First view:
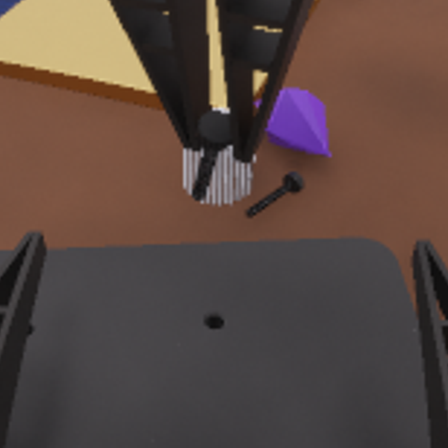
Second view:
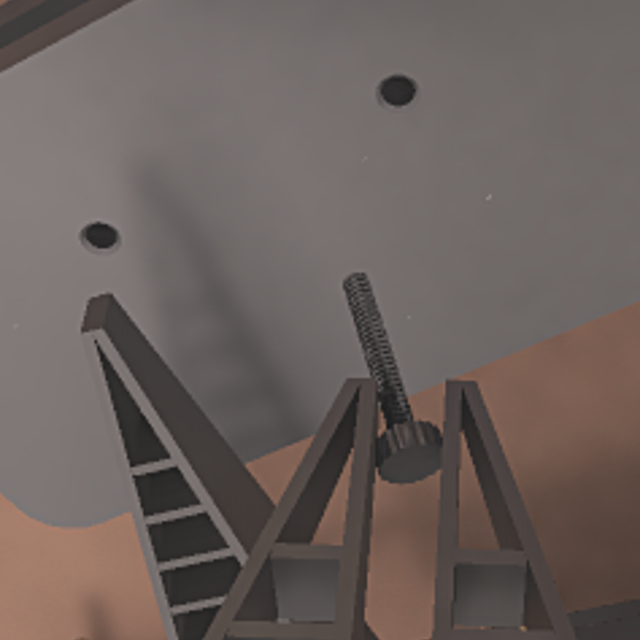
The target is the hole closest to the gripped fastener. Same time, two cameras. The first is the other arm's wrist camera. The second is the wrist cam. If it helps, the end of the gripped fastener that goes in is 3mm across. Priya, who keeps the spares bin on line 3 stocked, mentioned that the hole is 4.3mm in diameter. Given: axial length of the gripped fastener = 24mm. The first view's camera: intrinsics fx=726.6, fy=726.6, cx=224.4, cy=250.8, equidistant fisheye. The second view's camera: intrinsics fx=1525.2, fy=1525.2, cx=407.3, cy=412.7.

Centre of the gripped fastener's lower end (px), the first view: (198,195)
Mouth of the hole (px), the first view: (214,320)
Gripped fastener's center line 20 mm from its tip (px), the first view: (214,139)
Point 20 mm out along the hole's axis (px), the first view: (217,262)
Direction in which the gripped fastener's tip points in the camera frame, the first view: [-0.17, 0.44, 0.88]
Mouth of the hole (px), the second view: (398,94)
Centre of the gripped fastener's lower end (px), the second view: (355,280)
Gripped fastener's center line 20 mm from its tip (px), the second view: (403,431)
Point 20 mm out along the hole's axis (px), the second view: (399,185)
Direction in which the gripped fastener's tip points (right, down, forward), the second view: [-0.26, -0.81, 0.53]
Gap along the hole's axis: 38 mm
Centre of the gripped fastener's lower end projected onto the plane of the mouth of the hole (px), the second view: (359,94)
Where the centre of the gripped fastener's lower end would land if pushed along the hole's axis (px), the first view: (196,313)

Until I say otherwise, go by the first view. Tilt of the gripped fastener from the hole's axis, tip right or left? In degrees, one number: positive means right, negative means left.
-8

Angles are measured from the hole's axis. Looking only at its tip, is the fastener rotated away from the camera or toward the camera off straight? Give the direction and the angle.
Away from the camera, 18°

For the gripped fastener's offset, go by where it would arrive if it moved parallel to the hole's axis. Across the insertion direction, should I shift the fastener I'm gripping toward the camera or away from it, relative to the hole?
I should shift it toward the camera.

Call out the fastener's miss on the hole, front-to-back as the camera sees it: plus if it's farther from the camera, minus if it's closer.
+2 mm

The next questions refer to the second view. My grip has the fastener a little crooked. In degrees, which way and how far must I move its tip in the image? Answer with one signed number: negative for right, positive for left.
-15°

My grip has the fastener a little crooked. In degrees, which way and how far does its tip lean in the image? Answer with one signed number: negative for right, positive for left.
15°
